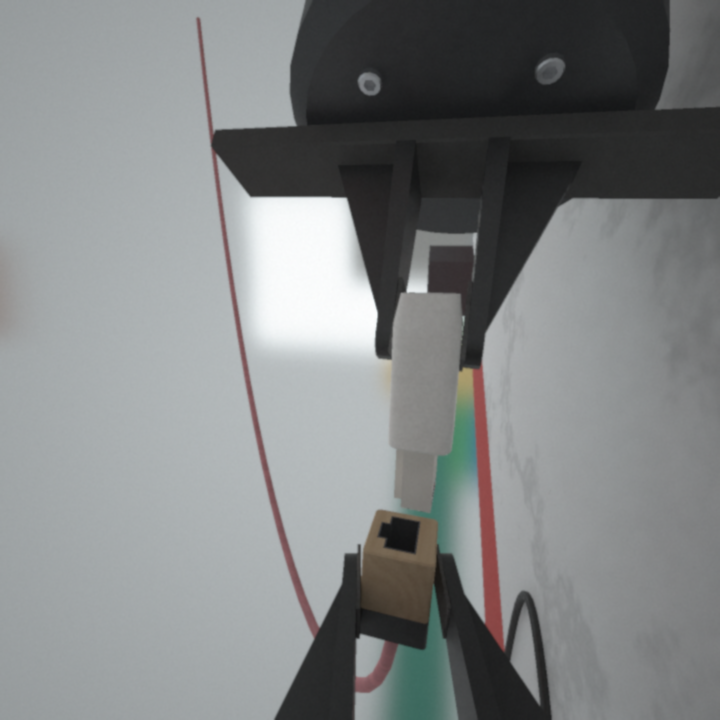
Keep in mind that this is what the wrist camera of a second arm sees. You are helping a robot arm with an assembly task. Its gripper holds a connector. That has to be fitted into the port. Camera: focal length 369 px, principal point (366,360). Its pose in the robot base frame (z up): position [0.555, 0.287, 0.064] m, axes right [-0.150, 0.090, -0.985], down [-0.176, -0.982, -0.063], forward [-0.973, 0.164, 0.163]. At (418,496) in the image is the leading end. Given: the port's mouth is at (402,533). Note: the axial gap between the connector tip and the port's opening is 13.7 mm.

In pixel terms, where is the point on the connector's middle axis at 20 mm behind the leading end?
(424,416)
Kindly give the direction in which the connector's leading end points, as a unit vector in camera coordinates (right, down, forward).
[-0.03, 0.98, 0.21]
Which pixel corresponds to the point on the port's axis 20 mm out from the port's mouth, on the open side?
(409,462)
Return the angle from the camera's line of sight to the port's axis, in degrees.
53.3 degrees
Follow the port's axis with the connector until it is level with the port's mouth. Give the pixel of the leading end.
(413,547)
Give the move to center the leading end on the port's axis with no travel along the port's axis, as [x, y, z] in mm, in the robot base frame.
[-3.9, 1.6, 3.0]
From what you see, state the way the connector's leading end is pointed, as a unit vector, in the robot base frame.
[-0.37, -0.93, 0.00]
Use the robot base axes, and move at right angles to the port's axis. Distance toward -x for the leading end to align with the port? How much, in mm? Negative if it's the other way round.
4
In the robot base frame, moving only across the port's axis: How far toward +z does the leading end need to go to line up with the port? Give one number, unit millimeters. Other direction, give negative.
3
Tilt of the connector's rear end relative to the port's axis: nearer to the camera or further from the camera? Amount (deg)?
0.0 degrees
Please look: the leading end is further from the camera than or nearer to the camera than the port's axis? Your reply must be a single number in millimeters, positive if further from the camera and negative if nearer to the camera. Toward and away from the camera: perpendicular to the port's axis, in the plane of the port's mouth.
-4
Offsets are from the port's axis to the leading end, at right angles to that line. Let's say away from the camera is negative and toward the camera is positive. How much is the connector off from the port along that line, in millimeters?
+4 mm
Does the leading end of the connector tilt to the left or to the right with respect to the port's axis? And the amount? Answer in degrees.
Right, 1.5 degrees
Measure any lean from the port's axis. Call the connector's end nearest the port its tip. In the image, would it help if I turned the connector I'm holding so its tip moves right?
No
